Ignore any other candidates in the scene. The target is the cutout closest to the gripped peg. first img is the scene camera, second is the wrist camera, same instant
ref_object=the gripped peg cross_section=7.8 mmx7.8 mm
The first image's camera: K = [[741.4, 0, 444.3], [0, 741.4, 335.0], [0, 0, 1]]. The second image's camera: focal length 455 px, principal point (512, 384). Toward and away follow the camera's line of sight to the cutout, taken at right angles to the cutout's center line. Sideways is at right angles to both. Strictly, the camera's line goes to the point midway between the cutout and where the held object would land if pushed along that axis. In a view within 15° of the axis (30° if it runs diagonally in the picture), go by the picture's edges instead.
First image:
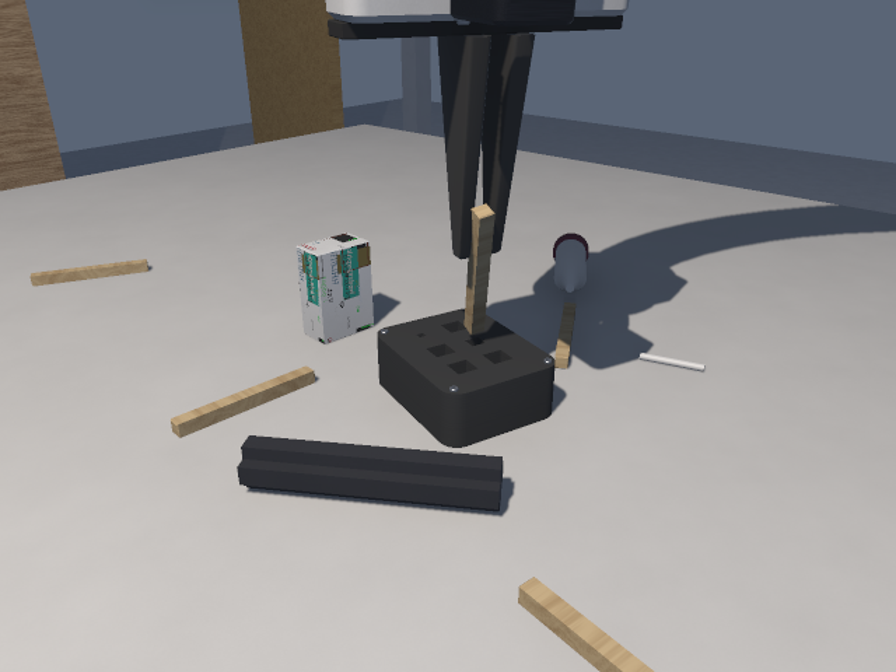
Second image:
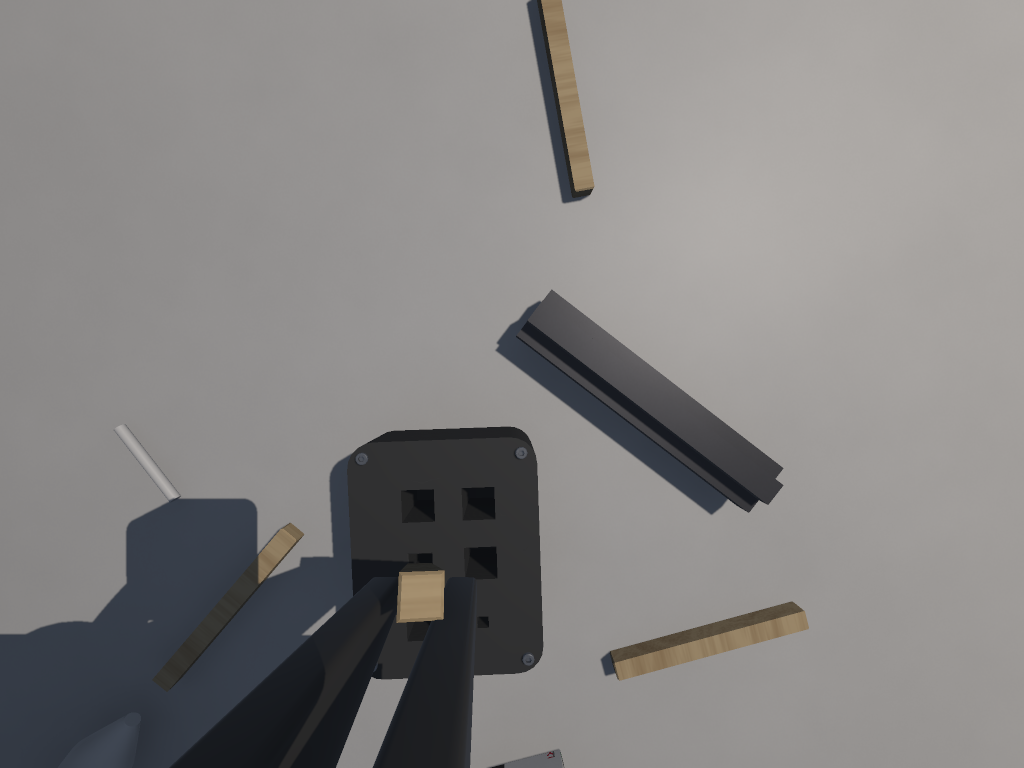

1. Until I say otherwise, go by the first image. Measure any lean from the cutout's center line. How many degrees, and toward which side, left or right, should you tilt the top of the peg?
2 degrees, left

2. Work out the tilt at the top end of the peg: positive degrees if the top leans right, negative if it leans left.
+2°

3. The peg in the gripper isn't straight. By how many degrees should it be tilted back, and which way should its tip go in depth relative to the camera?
24°, tip toward the camera

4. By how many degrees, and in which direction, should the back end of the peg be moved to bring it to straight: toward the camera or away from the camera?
24°, away from the camera

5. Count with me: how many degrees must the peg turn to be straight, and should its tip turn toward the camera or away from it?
24 degrees, toward the camera.

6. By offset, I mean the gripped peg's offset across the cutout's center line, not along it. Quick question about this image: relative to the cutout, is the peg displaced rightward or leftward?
It's displaced leftward.

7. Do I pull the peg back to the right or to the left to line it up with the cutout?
right

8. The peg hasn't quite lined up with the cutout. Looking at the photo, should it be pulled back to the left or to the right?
It should be pulled back to the right.
